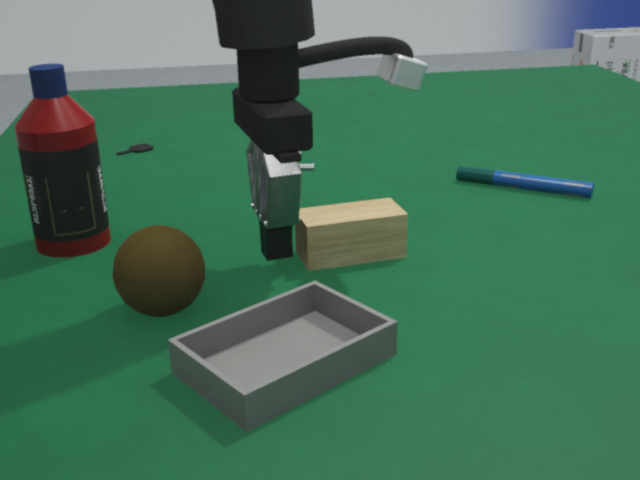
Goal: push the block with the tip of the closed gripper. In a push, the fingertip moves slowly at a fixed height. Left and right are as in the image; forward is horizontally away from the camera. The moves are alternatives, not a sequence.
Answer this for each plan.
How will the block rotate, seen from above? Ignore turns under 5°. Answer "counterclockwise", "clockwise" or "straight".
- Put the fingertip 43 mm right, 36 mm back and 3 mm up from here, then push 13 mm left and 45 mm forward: clockwise
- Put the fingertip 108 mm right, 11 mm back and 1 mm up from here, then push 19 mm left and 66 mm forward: counterclockwise
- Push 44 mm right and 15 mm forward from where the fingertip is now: straight
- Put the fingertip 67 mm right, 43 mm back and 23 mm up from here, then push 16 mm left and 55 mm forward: clockwise
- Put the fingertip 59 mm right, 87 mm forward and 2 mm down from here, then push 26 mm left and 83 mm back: counterclockwise
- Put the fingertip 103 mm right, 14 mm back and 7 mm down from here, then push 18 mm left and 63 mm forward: counterclockwise
